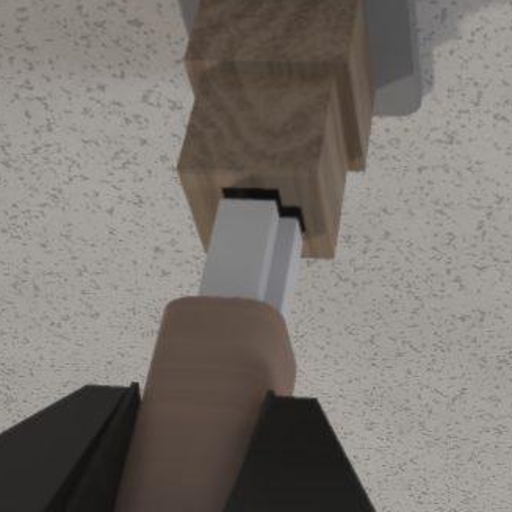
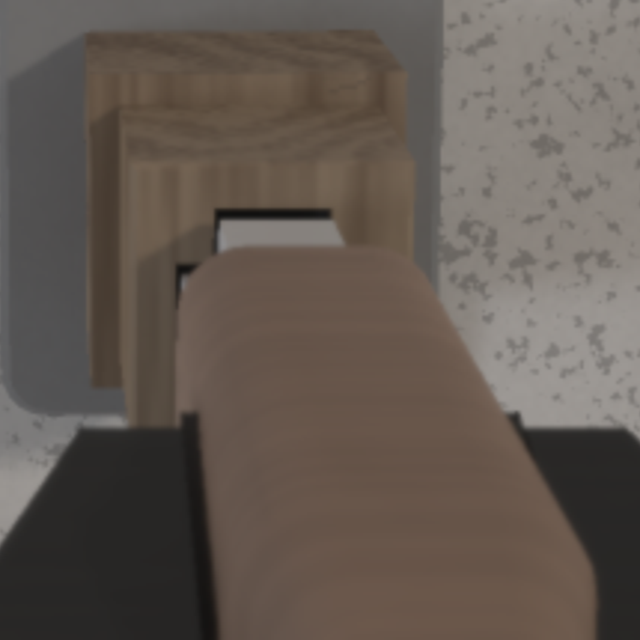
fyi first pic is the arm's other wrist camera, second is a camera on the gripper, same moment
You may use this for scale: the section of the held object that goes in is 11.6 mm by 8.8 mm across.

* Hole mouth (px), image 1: (257, 218)

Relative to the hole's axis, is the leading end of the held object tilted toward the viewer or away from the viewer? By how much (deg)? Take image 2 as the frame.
0 deg
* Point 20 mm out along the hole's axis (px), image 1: (227, 364)
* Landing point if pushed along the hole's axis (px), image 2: (272, 308)
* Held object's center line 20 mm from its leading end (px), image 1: (225, 376)
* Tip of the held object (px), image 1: (255, 227)
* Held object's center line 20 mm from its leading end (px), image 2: (315, 440)
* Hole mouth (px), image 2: (272, 306)
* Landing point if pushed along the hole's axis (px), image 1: (257, 217)
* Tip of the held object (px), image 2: (274, 315)
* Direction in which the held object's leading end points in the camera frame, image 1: [0.11, -0.76, 0.64]
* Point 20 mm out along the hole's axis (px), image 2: (312, 428)
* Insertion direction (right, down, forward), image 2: [0.00, -0.14, 0.99]
